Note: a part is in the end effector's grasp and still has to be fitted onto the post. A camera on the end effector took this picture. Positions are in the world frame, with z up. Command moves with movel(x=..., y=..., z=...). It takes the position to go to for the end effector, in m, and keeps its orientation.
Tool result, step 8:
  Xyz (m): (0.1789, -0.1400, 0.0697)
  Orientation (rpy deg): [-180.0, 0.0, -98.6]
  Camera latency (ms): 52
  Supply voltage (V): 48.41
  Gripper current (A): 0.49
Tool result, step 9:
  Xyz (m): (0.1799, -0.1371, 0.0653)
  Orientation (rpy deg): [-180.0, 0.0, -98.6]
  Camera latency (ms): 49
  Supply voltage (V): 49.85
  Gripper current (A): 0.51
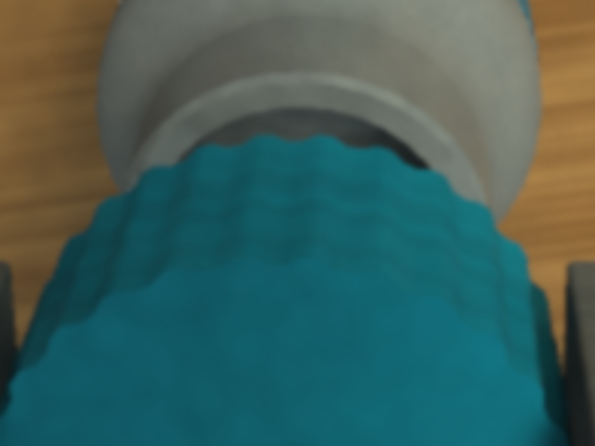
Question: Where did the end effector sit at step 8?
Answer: (0.1789, -0.1400, 0.0697)
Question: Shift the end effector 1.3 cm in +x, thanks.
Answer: movel(x=0.1929, y=-0.1371, z=0.0653)
